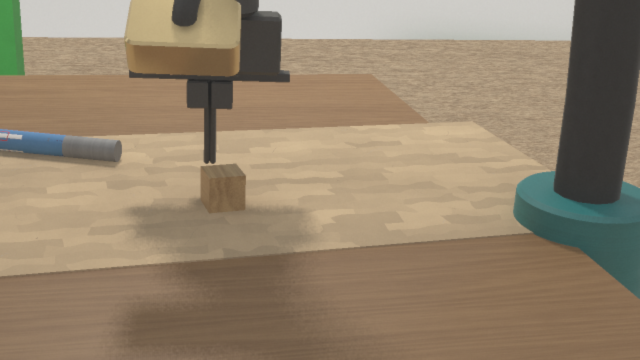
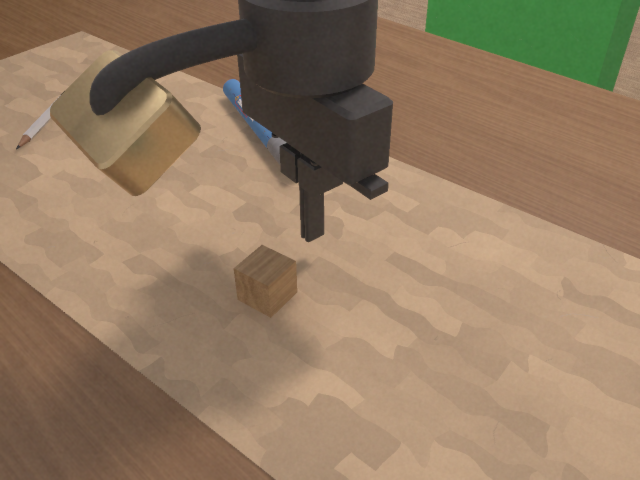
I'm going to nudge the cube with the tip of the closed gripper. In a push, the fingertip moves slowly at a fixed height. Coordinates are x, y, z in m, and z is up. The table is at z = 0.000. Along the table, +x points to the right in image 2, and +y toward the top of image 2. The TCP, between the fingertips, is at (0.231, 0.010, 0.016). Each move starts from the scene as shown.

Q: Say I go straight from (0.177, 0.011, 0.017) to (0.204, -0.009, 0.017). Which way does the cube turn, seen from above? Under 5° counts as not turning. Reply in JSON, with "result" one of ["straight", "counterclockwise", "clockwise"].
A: {"result": "clockwise"}

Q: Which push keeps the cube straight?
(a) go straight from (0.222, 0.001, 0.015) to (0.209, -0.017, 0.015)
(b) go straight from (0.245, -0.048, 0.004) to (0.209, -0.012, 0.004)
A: (a)
